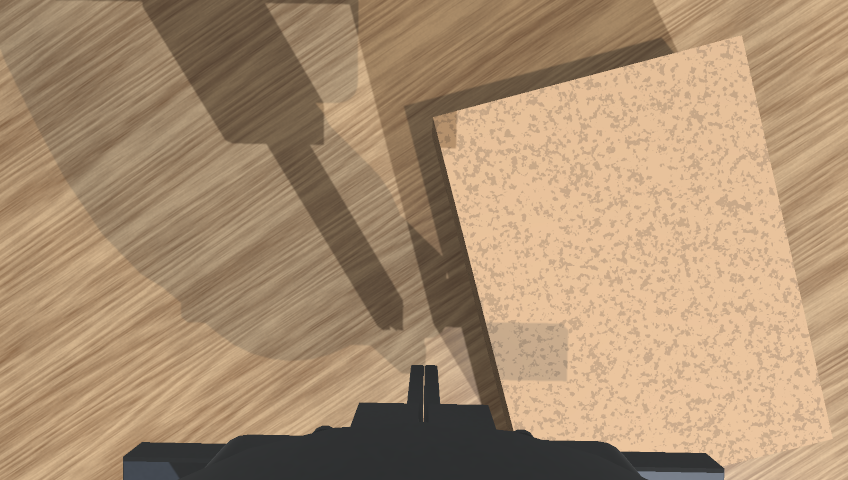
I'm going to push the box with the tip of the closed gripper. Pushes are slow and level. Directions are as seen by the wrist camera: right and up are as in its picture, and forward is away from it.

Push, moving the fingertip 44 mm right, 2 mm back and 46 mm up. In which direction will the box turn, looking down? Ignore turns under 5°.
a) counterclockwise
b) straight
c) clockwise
c

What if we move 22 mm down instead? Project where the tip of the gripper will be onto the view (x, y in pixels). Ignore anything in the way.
(424, 451)

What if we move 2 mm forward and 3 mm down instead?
(424, 387)
